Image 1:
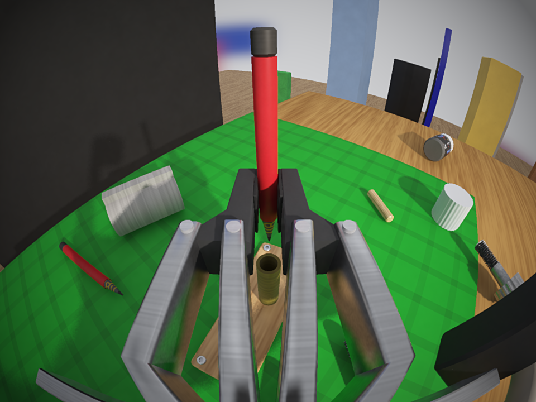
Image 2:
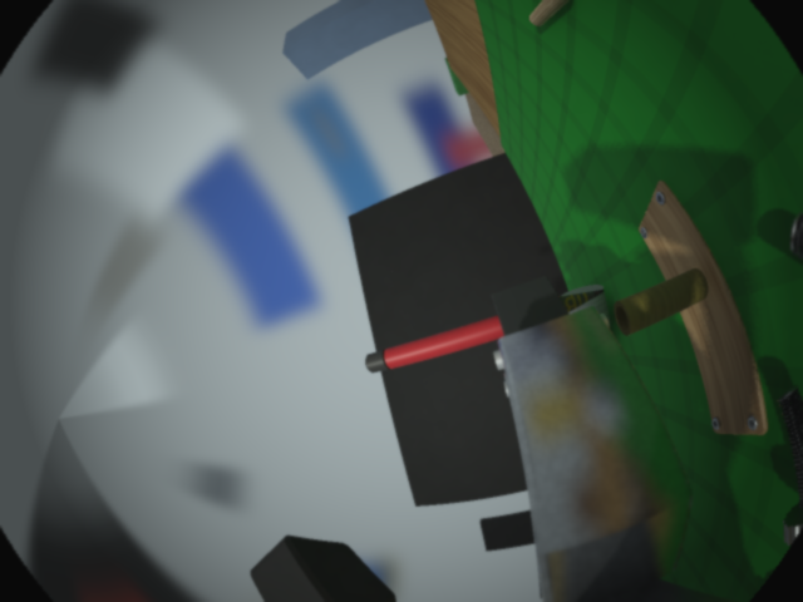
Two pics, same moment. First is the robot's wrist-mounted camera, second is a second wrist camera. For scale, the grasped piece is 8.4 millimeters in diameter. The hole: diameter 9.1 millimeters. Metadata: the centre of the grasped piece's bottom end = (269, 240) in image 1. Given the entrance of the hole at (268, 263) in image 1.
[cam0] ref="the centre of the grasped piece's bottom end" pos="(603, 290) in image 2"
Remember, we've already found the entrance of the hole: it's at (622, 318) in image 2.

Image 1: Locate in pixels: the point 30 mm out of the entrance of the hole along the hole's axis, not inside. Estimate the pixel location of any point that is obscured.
(268, 221)
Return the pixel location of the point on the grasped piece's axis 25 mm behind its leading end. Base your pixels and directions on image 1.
(268, 205)
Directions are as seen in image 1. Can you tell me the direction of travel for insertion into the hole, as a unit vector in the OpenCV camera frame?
[0.00, 0.75, 0.67]
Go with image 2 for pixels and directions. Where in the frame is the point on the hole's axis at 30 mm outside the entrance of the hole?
(544, 347)
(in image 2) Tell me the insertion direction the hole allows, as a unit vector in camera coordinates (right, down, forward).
[0.90, -0.31, -0.30]
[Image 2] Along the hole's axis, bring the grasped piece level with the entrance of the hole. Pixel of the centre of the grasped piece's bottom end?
(604, 290)
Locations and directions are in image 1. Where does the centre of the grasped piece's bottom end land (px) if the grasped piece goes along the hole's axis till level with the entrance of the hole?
(269, 240)
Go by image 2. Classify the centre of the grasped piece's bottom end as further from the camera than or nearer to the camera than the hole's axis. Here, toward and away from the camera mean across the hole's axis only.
further
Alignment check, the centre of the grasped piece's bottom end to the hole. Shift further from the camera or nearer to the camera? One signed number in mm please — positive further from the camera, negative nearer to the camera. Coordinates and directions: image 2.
-8
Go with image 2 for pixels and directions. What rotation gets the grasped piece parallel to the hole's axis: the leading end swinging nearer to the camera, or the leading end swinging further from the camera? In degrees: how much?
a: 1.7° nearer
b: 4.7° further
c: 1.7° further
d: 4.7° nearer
c
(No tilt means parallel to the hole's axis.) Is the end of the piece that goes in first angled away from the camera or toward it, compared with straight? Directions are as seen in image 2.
toward
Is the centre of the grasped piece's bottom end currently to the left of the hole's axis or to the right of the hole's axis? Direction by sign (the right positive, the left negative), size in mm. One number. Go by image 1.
0
